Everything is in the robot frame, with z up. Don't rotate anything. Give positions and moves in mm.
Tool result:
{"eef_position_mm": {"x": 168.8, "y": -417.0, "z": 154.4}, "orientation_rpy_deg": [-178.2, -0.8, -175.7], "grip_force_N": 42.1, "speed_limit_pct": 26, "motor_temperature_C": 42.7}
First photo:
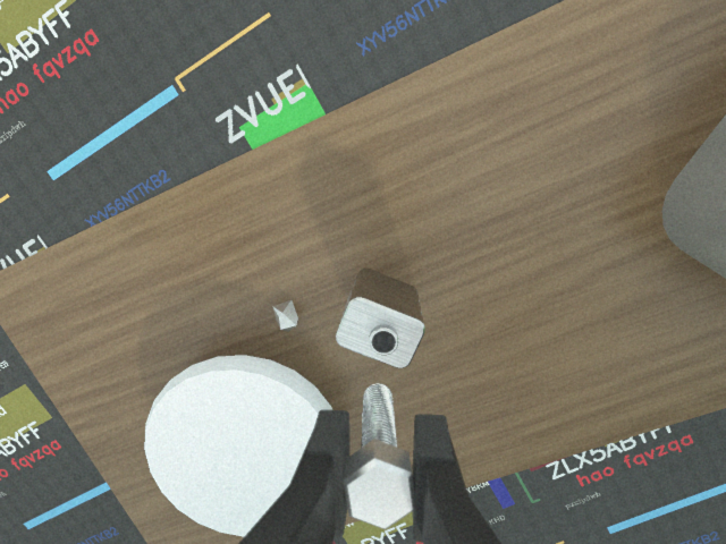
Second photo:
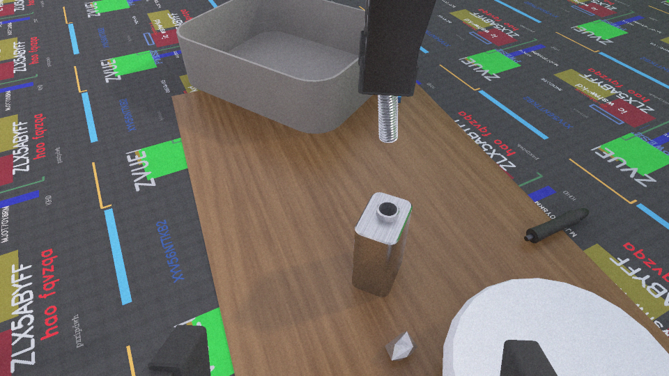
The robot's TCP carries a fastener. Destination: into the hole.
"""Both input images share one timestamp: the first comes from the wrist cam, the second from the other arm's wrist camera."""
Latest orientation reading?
[-178.2, -0.8, -175.7]

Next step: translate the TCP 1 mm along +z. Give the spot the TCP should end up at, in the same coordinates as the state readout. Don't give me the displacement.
{"x": 168.8, "y": -417.0, "z": 155.4}
